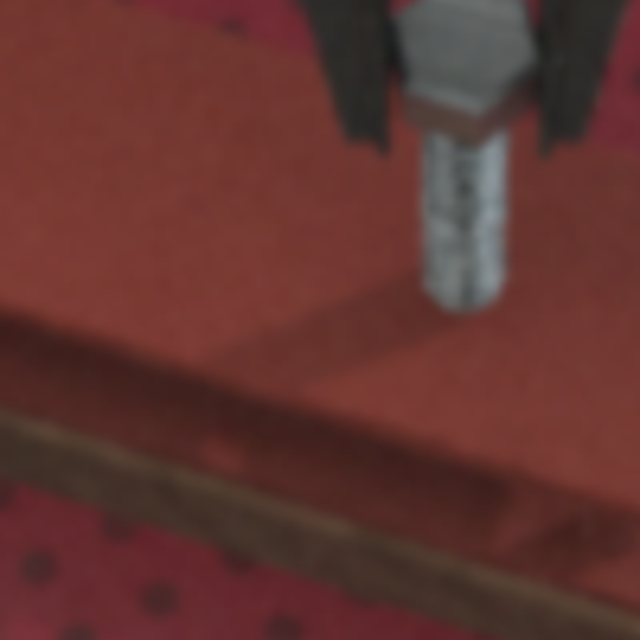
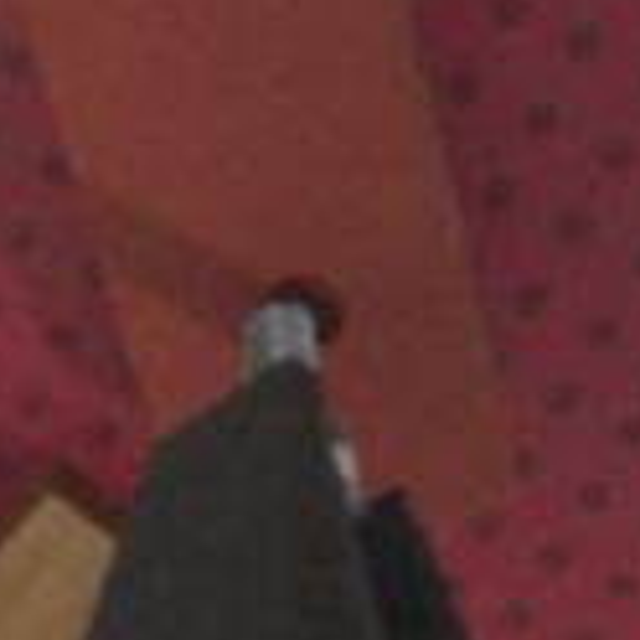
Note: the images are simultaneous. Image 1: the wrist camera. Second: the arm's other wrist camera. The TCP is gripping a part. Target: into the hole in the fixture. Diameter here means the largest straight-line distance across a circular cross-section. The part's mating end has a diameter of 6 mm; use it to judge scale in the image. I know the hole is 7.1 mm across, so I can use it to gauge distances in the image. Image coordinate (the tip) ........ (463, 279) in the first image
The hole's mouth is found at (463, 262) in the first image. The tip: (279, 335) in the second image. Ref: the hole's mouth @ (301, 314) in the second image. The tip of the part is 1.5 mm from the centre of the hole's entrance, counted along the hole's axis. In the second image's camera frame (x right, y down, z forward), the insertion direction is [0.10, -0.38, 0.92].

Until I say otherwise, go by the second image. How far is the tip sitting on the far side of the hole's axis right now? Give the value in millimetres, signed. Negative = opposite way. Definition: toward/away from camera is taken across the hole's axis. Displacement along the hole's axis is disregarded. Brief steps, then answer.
The second image: tip at (279, 335), hole at (301, 314)
The first image: tip at (463, 279), hole at (463, 262)
Let g be the gap along the axis, d the offset away from the second image's camera, and s the offset to the right in the second image
s ≈ -2.0 mm
In the second image it looks 1.5 mm out along the axis: 0.34 g + 0.94 d + 0.02 s = 1.5
In the first image it looks -1.3 mm out along the axis: 0.48 g - 0.43 d + 0.76 s = -1.3
Solving: g = 1.5 mm, d = 1.1 mm
=> 1.1
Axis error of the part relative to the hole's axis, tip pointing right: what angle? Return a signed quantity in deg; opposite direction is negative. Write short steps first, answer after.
Tip at (279, 335)
10 mm back along its center line: (282, 379)
If it were straight, that would be at (282, 379)
The difference has a component of 0.0 px right
At about 12.77 px/mm, that's 0.0 / 12.77 = 0.0 mm
Its rear end leans asin(0.0 / 10) = 0° that way
=> 0
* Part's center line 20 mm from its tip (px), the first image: (464, 139)
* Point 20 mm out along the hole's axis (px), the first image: (464, 122)
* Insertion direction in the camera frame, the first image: [0.02, 0.31, 0.95]
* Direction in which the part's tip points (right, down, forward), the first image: [0.02, 0.31, 0.95]
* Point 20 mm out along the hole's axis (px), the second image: (310, 406)
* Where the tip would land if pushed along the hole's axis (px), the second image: (279, 328)
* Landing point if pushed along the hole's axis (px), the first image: (463, 288)
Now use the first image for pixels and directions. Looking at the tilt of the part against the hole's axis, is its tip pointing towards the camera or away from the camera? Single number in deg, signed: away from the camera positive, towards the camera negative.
0
